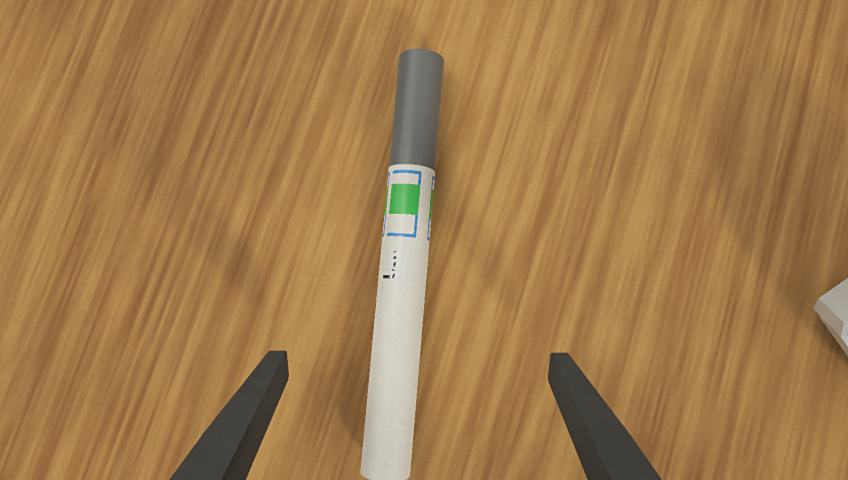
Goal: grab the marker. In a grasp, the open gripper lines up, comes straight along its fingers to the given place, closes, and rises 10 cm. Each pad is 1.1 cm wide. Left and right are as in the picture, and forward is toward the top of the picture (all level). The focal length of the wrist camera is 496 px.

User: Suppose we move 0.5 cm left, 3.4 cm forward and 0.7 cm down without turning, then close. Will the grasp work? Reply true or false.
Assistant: true

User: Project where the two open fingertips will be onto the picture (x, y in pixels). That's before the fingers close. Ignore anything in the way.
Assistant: (281, 257) and (526, 260)

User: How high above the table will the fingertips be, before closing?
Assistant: 0.9 cm
